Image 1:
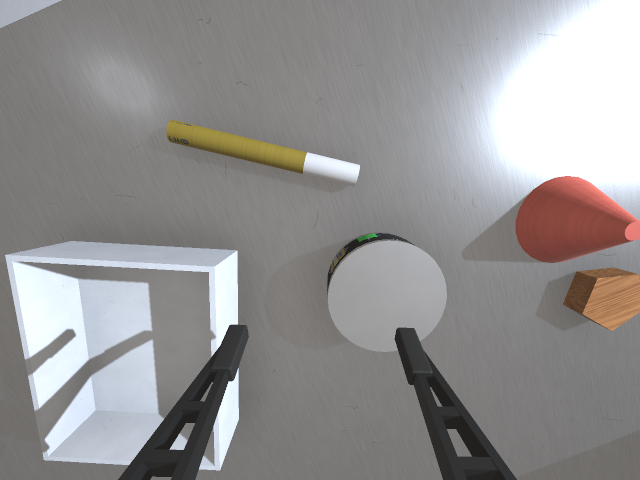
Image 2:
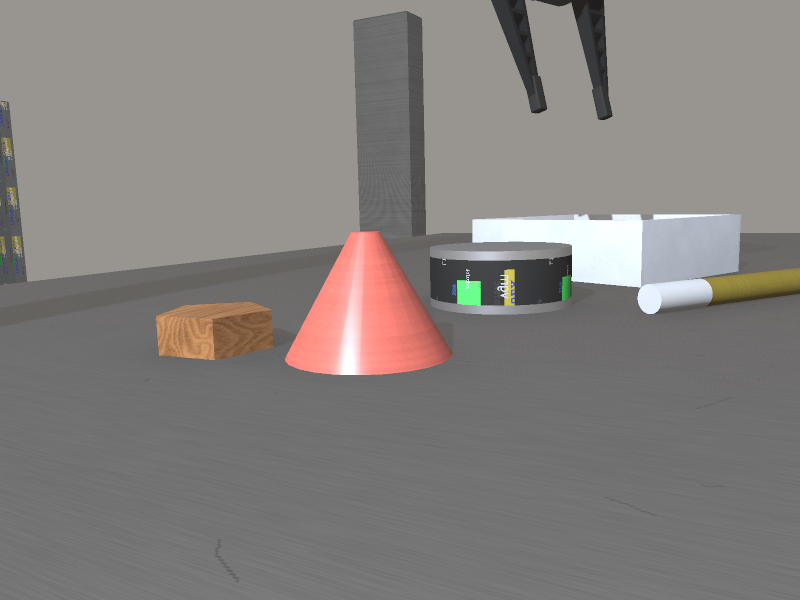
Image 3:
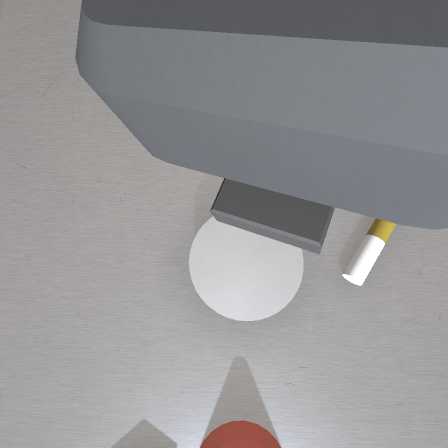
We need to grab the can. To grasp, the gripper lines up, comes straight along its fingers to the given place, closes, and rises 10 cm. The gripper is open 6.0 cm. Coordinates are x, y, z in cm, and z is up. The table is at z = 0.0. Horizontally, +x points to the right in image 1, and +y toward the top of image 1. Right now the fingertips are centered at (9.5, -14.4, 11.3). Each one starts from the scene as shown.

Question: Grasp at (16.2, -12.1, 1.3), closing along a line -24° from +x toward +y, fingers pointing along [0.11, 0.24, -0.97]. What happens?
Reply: It slips out as the fingers close.

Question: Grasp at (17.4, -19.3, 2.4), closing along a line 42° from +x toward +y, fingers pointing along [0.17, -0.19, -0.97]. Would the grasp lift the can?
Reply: No.

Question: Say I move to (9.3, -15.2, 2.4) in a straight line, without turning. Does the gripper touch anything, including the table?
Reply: Yes.

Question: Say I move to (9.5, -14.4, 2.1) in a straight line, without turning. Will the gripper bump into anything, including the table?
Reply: Yes.
